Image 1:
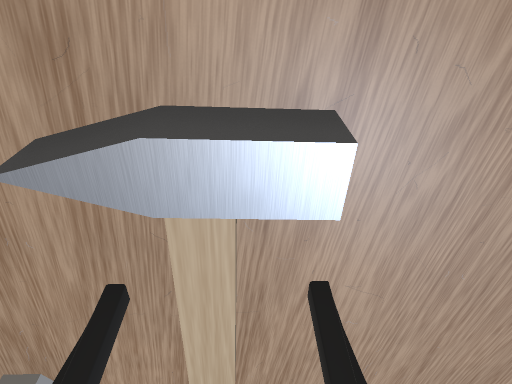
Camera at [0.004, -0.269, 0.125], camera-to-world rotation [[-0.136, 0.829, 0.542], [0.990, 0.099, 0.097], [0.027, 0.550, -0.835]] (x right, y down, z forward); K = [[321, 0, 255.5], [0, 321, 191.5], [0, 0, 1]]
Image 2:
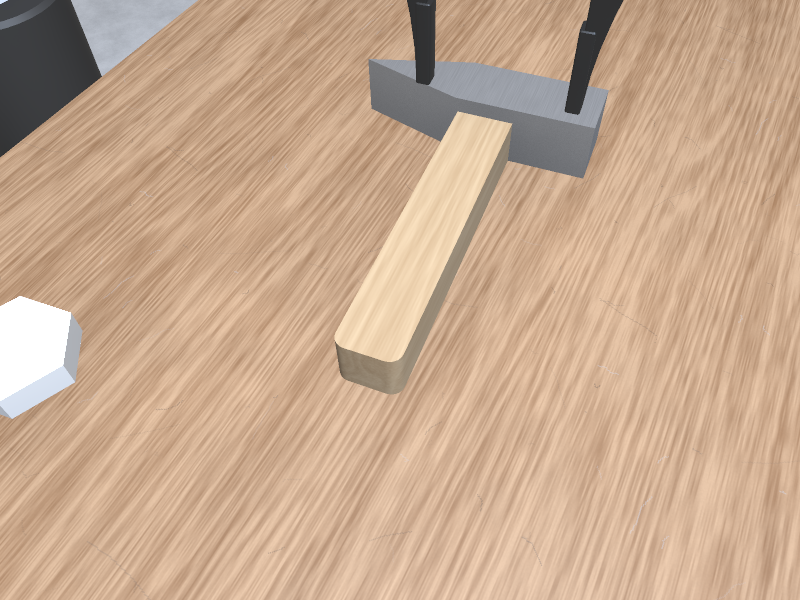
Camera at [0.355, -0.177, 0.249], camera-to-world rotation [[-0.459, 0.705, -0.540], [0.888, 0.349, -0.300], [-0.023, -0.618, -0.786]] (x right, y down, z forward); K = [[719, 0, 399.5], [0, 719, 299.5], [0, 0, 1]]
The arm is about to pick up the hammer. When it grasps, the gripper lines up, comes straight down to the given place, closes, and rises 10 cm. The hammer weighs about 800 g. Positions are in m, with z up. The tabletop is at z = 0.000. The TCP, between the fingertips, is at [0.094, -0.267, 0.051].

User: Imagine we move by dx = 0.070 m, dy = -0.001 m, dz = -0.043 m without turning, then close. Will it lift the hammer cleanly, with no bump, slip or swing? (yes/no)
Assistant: no

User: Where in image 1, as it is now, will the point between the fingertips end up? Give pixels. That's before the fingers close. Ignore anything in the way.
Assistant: [214, 310]

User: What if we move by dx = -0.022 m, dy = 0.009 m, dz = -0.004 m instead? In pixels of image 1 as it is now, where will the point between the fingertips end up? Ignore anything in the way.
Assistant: [252, 236]
